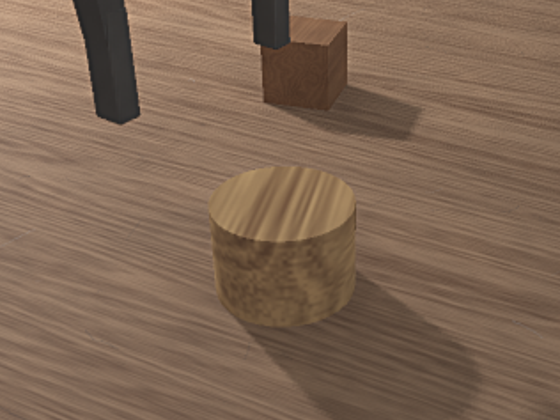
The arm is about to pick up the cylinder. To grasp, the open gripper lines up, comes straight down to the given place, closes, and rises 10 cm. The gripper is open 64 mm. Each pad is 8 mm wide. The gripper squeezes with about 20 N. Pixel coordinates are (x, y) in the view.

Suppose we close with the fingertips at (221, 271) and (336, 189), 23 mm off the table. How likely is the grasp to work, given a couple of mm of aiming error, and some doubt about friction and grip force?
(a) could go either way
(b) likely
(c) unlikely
b
